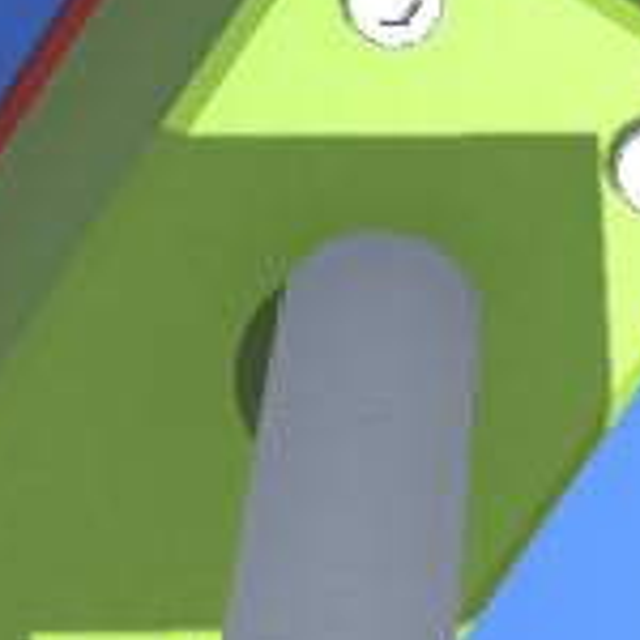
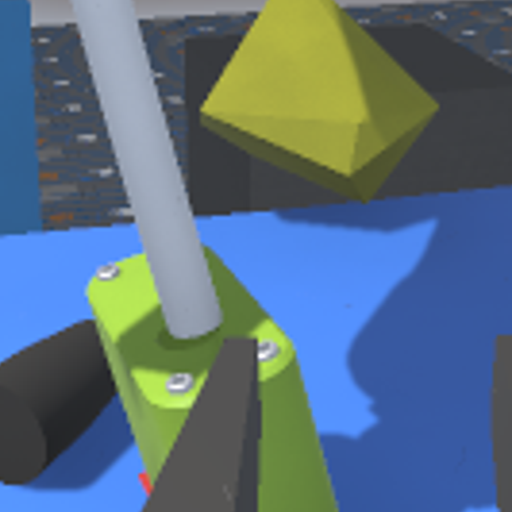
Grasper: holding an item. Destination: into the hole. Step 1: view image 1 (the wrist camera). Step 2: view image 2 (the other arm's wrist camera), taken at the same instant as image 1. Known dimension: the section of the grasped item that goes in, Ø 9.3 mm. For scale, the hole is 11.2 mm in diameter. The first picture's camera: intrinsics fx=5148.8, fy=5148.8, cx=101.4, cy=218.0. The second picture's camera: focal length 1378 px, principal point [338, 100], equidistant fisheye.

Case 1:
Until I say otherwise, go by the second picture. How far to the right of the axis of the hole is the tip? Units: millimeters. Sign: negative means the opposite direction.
+1.6

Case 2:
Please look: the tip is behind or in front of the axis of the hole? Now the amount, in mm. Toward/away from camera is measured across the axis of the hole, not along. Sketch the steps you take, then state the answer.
The second picture: tip at [196, 327], hole at [188, 332]
The first picture: tip at [379, 316], hole at [353, 376]
Let g be the gap along the axis, d the offset away from the second picture's camera, and s the offset to the right in the second picture
s ≈ 1.6 mm
In the second picture it looks 0.4 mm out along the axis: 0.88 g + 0.47 d = 0.4
In the first picture it looks 1.6 mm across the axis (right is positive): -0.78 d - 0.62 s = 1.6
Solving: g = 2.2 mm, d = -3.3 mm
Answer: in front, 3.3 mm

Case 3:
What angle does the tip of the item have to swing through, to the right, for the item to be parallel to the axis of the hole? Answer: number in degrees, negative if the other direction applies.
0

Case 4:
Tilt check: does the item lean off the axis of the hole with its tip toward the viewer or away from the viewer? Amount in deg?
toward, 9 deg
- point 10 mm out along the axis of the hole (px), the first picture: [363, 440]
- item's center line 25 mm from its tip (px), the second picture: [154, 187]
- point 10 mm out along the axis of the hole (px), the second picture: [173, 282]
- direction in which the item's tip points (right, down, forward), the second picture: [0.24, 0.95, 0.21]
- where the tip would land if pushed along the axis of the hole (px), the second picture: [200, 339]
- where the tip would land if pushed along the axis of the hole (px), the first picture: [376, 302]

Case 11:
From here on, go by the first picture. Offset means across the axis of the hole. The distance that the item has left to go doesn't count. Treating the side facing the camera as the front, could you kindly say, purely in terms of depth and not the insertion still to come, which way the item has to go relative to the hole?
Toward the back

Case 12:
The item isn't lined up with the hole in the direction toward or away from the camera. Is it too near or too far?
Too near
